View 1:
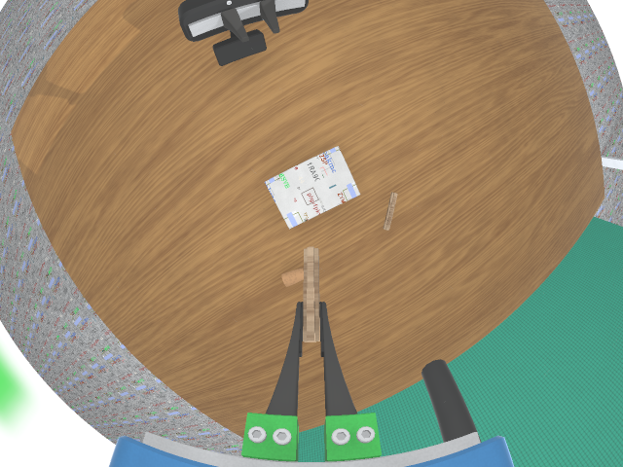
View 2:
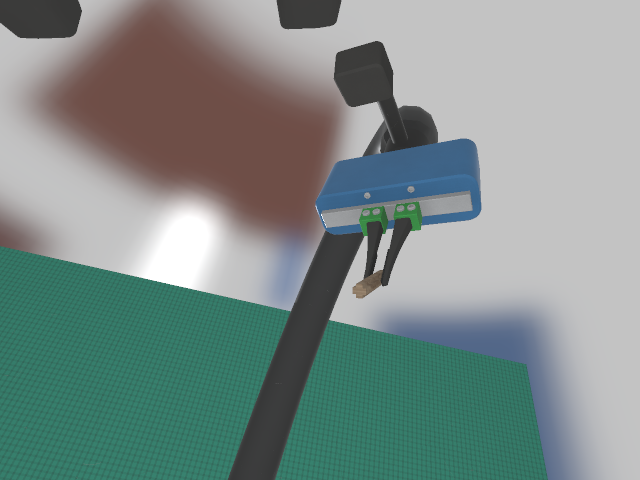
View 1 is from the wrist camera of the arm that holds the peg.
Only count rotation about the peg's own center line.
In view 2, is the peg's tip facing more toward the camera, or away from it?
Toward

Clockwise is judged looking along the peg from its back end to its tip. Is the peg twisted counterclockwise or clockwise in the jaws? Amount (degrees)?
8° counterclockwise

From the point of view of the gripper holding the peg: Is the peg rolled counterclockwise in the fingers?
Yes
